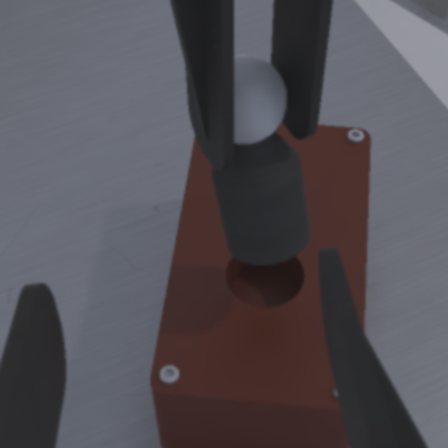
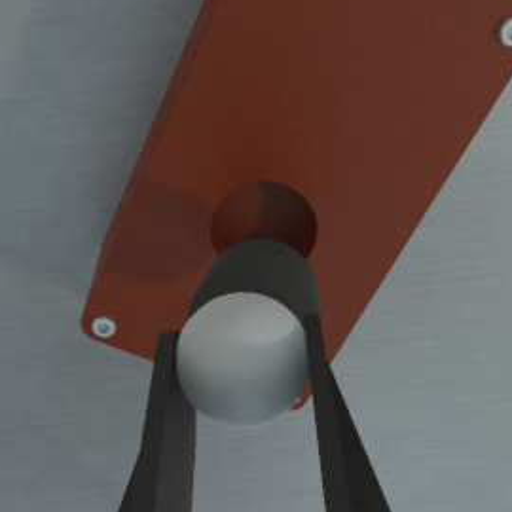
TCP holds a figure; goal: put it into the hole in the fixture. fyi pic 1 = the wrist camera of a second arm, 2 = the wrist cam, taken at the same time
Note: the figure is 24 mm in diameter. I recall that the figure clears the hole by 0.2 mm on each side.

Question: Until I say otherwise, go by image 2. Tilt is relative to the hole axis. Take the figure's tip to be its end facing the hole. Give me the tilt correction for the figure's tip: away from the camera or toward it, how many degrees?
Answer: Toward the camera, 17°
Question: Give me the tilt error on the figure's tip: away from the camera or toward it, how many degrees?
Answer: Away from the camera, 17°
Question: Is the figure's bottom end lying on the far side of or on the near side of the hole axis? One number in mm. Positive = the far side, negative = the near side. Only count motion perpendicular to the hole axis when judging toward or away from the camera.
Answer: 3.7
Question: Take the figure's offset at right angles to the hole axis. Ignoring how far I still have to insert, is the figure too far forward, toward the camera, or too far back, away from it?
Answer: It's too far back.
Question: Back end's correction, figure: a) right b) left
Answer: a
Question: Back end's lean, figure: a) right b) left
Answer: b
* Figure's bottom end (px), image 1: (268,239)
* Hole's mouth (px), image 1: (265,274)
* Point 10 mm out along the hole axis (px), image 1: (266,254)
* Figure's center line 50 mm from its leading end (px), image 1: (239,78)
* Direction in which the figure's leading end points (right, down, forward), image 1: [0.16, 0.71, 0.68]
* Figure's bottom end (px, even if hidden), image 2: (261,296)
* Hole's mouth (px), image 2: (263,231)
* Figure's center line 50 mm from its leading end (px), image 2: (240,372)
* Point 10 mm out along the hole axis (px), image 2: (264,252)
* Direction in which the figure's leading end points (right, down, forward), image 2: [0.02, -0.33, 0.94]
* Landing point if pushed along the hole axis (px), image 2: (259,246)
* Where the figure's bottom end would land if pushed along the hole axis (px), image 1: (266,285)
